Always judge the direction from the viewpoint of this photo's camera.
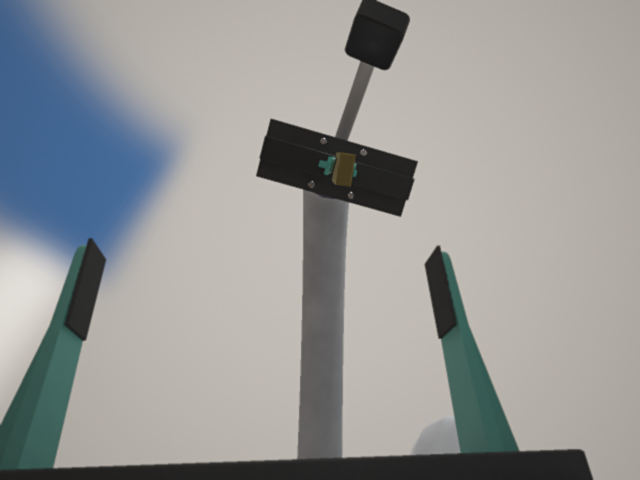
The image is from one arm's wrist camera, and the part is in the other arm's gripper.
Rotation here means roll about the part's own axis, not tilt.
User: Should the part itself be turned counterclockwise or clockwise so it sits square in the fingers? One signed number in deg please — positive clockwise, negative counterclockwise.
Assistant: +7
